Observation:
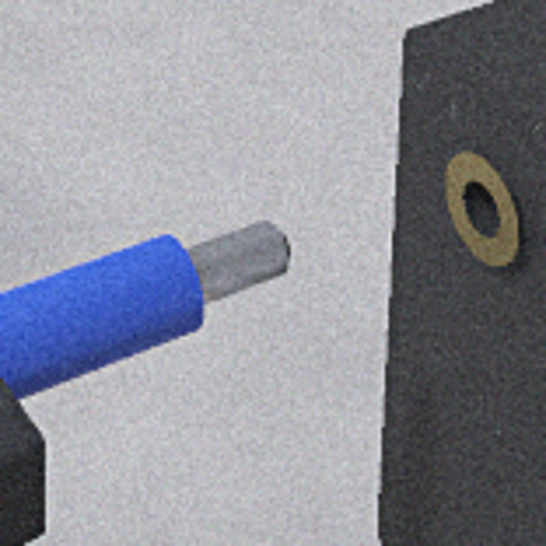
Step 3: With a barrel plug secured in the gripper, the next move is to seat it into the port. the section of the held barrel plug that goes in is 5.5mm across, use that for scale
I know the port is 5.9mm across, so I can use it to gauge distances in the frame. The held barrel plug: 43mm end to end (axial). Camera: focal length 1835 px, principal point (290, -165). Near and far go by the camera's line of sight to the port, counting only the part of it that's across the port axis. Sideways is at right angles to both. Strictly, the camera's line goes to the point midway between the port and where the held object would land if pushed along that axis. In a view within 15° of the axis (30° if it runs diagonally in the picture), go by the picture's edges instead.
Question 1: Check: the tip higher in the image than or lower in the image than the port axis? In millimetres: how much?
higher, 3.7 mm
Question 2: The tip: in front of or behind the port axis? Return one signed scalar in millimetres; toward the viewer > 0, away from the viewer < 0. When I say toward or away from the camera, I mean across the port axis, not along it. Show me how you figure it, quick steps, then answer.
Tip at (280, 244), port at (481, 209)
Gap along the axis ≈ 19.1 mm
Pushed straight in, it lands at (440, 184)
Its miss has a component of 28.9 px away from the viewer
Scale that way ≈ 5.22 px/mm
Offset = 28.9 / 5.22 = 5.5 mm
So: -5.5
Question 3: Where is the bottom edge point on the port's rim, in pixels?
(492, 237)
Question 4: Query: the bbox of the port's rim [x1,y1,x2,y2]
[463, 180, 500, 238]
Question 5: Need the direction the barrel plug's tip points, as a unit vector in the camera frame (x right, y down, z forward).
[0.85, -0.21, 0.49]
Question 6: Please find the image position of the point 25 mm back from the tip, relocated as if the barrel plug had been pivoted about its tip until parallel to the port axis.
(42, 335)
